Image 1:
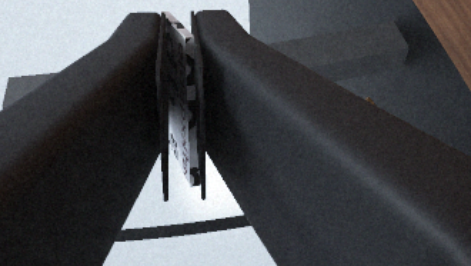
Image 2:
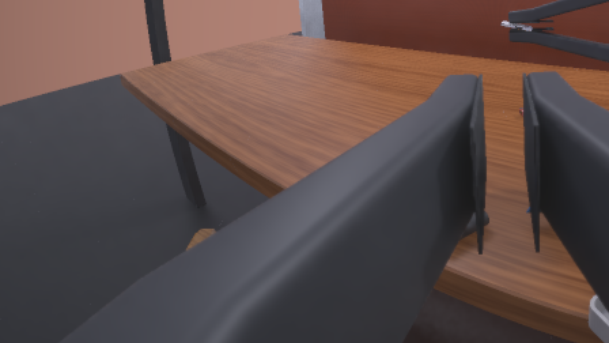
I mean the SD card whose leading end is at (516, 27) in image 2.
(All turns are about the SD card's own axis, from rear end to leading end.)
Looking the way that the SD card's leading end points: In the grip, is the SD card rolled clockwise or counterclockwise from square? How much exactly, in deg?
counterclockwise, 13°

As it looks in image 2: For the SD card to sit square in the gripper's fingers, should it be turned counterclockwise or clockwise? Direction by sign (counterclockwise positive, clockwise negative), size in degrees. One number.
13

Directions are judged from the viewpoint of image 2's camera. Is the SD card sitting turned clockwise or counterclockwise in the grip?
clockwise

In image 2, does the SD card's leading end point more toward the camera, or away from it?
toward

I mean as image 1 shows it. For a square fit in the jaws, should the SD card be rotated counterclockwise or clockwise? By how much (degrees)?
clockwise, 13°
